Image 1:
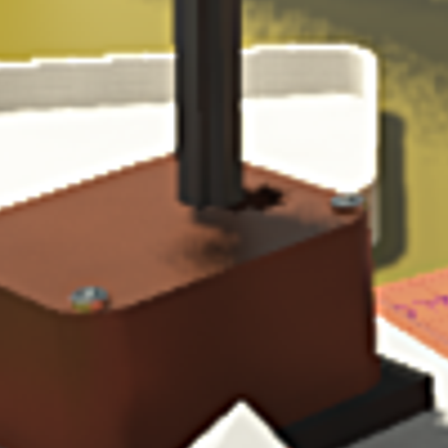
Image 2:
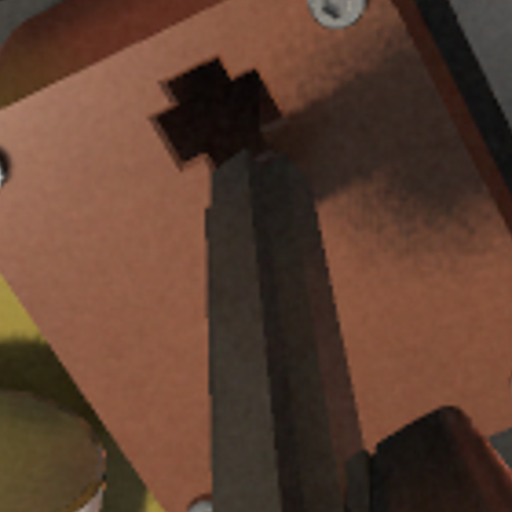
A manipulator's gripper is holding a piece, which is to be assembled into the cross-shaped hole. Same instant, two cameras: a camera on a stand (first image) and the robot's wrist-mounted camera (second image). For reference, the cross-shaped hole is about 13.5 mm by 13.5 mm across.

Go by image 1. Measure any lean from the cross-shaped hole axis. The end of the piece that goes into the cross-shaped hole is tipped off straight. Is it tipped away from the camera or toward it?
away
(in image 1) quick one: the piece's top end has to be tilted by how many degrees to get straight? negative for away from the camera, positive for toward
-2.4°
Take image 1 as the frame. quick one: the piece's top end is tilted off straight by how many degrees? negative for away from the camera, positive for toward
+2.4°
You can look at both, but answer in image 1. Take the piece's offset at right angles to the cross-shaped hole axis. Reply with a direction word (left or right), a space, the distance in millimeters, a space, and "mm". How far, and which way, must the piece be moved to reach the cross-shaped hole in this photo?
right 7.7 mm
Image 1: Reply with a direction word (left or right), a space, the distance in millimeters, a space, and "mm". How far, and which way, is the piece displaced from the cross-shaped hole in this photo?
left 7.7 mm
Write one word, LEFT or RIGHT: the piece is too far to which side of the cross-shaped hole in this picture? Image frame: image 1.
LEFT
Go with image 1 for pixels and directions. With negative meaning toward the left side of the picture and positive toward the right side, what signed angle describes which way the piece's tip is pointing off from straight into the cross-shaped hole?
-4.0°
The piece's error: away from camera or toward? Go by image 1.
Toward the camera.
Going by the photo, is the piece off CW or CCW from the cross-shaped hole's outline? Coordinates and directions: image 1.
It's off 10.1° CCW.
